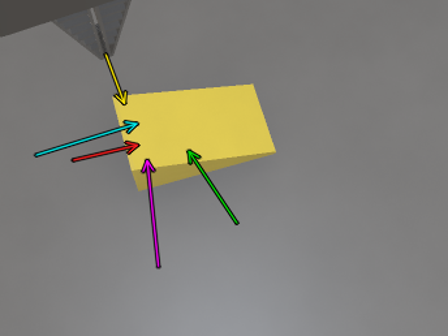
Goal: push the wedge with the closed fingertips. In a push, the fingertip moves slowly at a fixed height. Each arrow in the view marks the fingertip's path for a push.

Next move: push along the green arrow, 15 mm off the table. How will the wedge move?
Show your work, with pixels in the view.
The push goes from (236, 223) to (189, 151).
In the view, it goes mostly up.
The center of mass is at (177, 134).
The push's line passes through the center of mass.
Pushing up, through the center of mass, slides it with almost no turn.
Answer: It slides along with almost no turn.
